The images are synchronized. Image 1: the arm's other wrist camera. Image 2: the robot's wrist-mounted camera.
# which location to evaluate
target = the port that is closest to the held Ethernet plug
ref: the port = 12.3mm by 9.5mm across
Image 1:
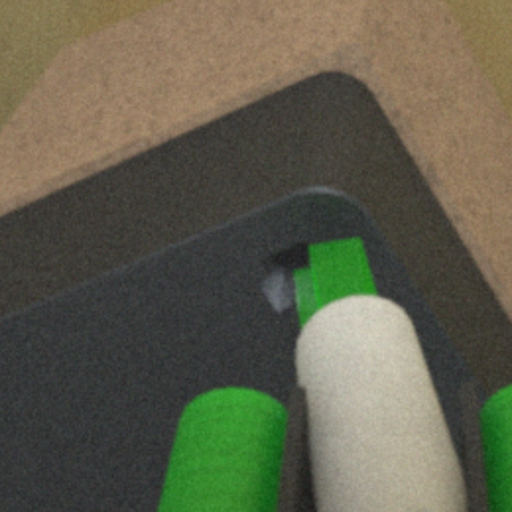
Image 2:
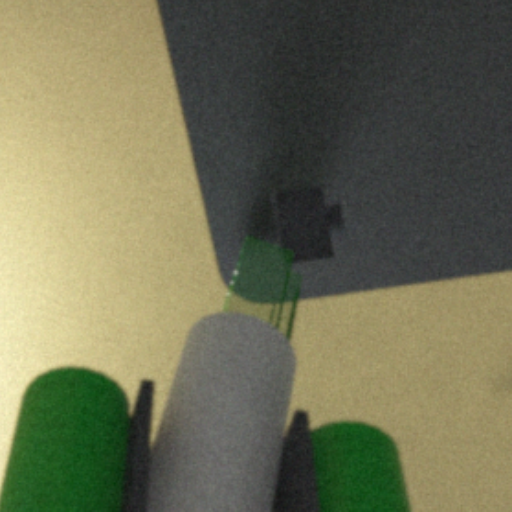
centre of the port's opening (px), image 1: (304, 282)
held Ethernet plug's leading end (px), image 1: (337, 279)
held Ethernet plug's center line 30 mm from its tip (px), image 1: (380, 458)
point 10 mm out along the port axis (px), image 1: (298, 338)
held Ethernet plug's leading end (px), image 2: (259, 272)
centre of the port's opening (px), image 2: (302, 226)
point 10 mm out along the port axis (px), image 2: (309, 275)
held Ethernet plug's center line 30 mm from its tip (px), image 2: (210, 471)
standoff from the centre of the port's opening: 5.2 mm
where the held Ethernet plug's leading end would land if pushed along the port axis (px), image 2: (258, 246)
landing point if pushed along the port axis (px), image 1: (339, 252)
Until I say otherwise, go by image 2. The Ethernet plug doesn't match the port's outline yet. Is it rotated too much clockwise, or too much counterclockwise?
It's rotated too much clockwise.
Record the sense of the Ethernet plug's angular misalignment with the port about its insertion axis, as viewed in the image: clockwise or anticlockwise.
clockwise
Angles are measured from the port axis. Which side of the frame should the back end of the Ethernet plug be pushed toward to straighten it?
Right
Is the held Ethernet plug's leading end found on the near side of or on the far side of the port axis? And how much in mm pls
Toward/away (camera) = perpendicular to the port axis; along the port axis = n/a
far side, 2.9 mm
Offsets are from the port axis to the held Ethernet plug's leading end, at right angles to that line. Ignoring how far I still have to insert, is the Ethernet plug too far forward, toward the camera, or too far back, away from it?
It's too far back.
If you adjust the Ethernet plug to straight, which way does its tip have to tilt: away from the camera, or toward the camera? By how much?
Away from the camera, 2 degrees
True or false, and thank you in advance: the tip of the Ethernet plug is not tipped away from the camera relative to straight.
True
